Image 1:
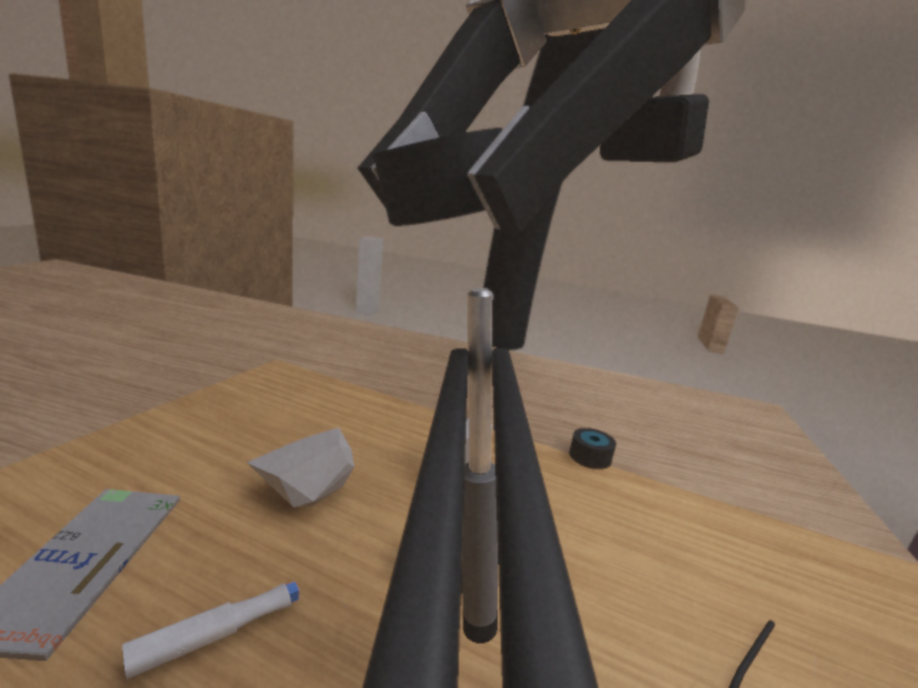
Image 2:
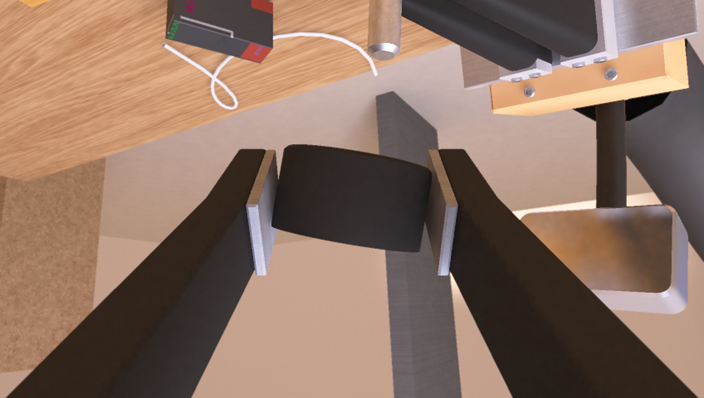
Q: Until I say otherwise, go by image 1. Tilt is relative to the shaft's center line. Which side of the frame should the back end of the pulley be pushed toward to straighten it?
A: Right
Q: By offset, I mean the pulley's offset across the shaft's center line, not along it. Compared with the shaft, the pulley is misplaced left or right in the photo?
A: Left
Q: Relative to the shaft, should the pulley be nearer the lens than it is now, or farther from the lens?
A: Farther
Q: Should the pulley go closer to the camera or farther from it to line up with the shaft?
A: Farther
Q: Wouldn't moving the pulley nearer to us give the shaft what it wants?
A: No
